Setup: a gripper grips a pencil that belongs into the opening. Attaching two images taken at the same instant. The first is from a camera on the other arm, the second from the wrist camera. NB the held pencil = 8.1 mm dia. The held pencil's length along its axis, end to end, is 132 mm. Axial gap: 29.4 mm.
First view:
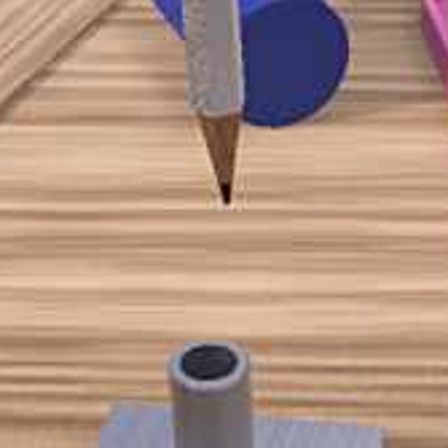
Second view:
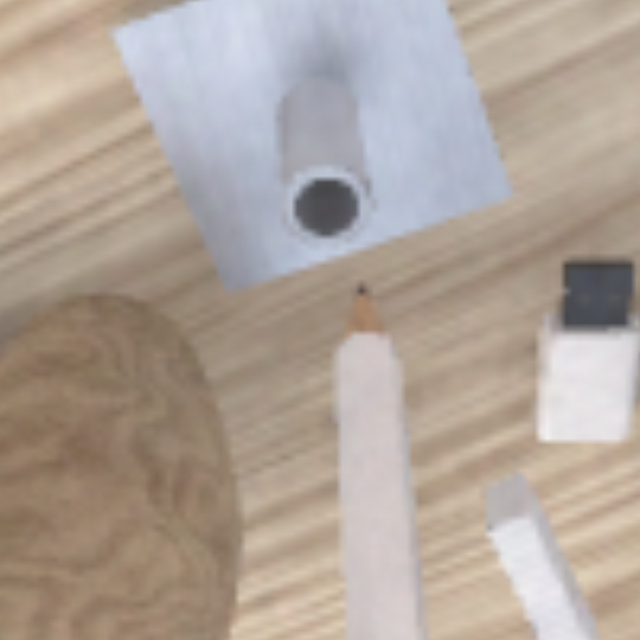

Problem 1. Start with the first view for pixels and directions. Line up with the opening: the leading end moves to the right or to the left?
Left

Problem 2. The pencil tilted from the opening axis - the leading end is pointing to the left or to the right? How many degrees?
Right, 1°

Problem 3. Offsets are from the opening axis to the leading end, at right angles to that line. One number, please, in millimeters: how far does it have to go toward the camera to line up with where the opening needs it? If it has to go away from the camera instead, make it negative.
+1 mm
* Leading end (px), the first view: (227, 203)
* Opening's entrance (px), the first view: (208, 362)
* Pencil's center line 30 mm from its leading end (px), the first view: (211, 21)
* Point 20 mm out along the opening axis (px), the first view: (201, 261)
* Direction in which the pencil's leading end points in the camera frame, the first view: [0.02, 0.78, 0.63]
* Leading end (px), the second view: (361, 286)
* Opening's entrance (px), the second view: (327, 207)
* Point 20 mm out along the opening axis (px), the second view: (333, 274)
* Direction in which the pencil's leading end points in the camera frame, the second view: [0.05, -0.45, 0.89]
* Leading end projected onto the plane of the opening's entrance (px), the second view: (348, 185)
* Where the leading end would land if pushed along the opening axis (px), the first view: (236, 356)

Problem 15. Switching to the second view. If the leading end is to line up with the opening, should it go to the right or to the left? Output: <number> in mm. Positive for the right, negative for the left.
-3

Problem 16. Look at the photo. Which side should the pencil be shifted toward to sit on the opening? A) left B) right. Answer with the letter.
A

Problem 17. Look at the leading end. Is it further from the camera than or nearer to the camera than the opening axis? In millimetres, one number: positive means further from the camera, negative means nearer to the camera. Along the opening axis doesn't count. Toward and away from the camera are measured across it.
-3

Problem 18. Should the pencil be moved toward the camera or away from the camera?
away from the camera
